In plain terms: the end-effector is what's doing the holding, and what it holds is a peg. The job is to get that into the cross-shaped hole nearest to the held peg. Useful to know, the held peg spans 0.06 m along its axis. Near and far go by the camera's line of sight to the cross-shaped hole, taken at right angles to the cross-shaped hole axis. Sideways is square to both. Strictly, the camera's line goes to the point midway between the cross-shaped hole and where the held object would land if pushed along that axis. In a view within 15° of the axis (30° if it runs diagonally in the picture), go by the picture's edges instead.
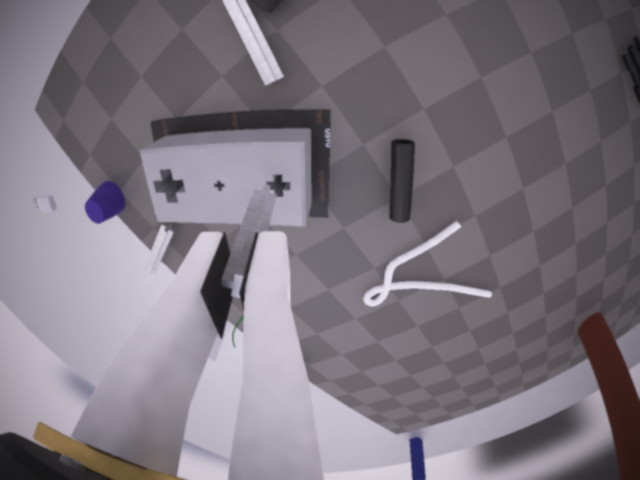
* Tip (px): (265, 194)
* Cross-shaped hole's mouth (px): (278, 185)
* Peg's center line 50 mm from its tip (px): (243, 265)
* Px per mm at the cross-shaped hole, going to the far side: 1.7
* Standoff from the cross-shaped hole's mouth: 11 mm
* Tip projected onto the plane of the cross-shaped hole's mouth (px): (269, 185)
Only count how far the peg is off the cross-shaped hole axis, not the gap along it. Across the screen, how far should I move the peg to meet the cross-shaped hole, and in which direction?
4 mm to the right
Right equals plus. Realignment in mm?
4 mm
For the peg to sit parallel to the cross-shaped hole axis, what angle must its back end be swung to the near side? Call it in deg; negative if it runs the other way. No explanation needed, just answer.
+1
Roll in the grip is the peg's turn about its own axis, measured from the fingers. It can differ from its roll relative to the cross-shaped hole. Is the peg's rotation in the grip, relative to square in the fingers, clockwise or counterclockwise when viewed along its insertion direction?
Clockwise
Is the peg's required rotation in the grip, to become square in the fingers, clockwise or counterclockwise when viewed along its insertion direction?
Counterclockwise
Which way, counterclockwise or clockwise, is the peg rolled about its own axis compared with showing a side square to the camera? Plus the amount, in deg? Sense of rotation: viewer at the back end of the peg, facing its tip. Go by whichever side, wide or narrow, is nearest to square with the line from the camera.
Counterclockwise, 3°
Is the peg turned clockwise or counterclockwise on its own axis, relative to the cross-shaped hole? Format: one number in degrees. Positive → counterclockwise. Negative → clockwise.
-18
